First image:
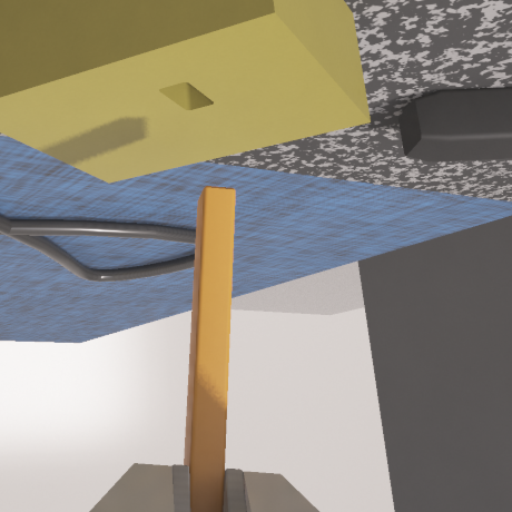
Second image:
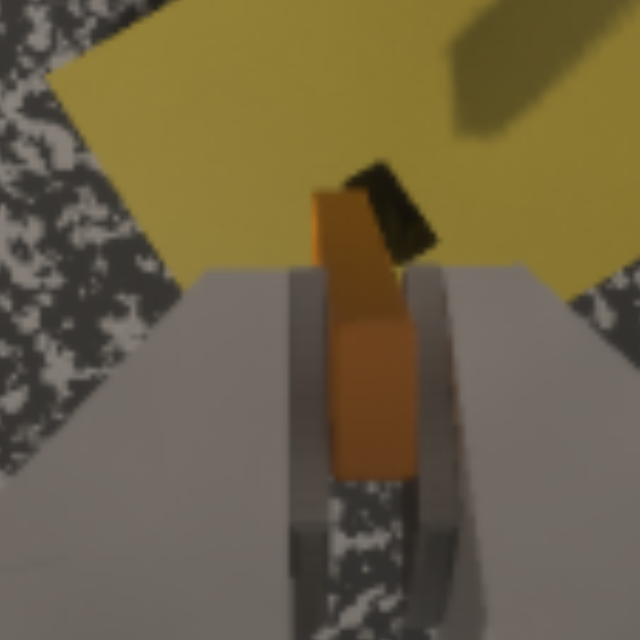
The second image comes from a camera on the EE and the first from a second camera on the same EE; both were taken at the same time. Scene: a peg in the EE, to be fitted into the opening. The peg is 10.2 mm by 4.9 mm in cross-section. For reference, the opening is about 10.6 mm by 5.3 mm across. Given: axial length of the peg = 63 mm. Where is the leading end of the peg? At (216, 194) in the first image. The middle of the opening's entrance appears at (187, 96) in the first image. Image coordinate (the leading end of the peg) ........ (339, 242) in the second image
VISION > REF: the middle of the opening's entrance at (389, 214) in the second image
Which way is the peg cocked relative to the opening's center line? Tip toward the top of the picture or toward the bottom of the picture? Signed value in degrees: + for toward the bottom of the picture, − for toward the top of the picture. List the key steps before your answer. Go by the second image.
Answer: Tip at (339, 242)
50 mm back along its center line: (364, 358)
If it were straight, that would be at (272, 408)
The difference has a component of 49.9 px toward the top of the picture
At about 13.97 px/mm, that's 49.9 / 13.97 = 3.6 mm
Its rear end leans asin(3.6 / 50) = 4° that way, so its tip points toward the bottom of the picture
=> +4
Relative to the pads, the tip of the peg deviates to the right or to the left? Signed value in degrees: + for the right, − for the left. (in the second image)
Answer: 0
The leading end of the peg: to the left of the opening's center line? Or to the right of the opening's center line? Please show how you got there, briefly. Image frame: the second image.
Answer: Tip at (339, 242), opening at (389, 214)
Gap along the axis ≈ 16.4 mm
Pushed straight in, it lands at (353, 205)
Its miss has a component of 35.9 px to the left
Scale that way ≈ 10.18 px/mm
Offset = 35.9 / 10.18 = 3.5 mm
=> left
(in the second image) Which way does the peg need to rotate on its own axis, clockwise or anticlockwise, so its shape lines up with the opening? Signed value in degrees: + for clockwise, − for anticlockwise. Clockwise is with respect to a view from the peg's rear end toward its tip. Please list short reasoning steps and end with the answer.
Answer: Across its tip, its midline runs from (312, 242) to (366, 241)
Matched to the opening, that would run from (316, 256) to (362, 228)
So it's rolled about 32° clockwise
=> -32
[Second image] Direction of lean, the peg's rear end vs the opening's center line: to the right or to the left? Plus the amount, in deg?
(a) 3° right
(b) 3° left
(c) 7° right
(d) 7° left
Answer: c
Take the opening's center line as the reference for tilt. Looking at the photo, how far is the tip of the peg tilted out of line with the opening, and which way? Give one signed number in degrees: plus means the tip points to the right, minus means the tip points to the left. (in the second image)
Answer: -7°
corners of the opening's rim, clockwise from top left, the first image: (157, 89), (186, 81), (215, 103), (187, 111)
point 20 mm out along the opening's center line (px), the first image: (195, 215)
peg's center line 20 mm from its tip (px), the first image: (210, 324)
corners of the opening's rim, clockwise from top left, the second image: (337, 184), (383, 157), (441, 243), (395, 269)
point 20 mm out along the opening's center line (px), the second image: (376, 260)
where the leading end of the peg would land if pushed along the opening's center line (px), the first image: (207, 98)
